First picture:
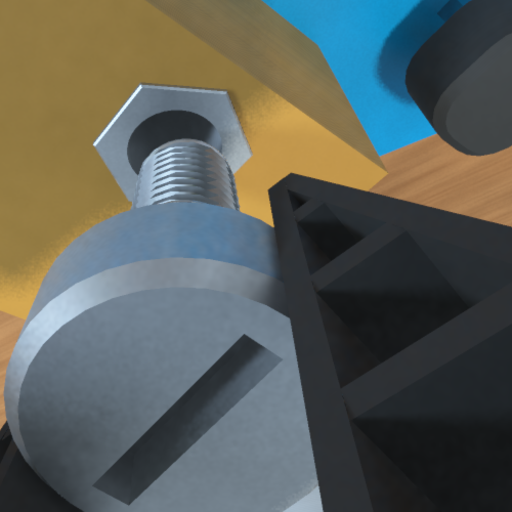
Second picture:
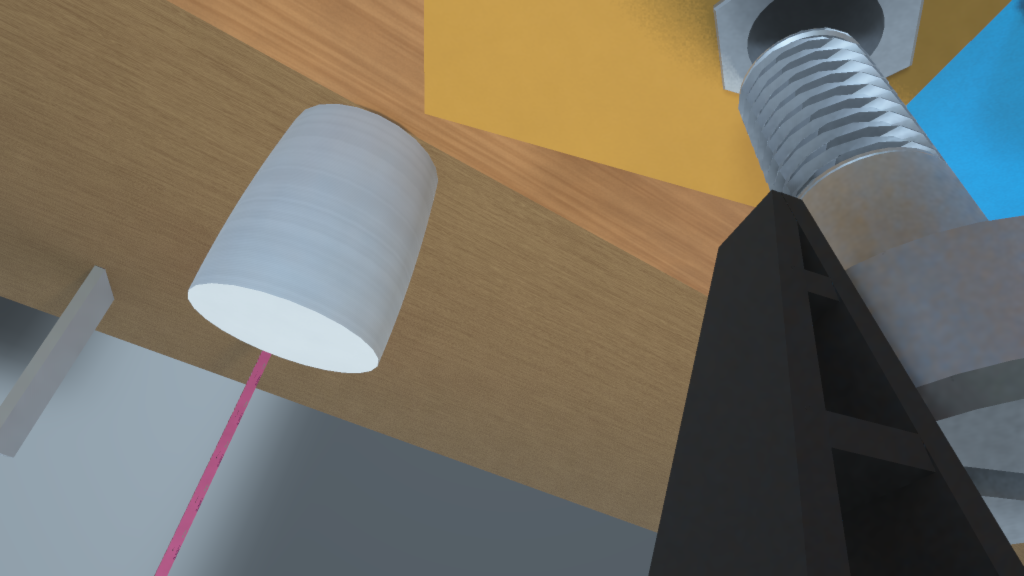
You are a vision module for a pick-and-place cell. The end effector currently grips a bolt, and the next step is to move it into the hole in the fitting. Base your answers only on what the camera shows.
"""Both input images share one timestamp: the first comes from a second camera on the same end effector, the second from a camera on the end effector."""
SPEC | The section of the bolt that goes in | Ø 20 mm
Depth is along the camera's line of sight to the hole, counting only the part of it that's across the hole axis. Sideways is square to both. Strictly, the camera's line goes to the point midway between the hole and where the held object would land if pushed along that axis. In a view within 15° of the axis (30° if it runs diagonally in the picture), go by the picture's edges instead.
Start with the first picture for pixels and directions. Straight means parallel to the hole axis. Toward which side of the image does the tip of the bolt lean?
Right
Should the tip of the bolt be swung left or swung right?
It should be swung left.
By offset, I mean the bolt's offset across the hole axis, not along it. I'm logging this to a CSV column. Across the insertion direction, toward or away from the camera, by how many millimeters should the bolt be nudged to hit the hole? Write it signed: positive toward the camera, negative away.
2.3
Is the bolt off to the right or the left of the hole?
It's off to the right.
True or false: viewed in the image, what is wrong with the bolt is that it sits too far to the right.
True
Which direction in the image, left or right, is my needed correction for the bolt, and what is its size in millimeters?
Left, 1.5 mm
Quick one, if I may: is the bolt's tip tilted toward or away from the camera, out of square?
Away
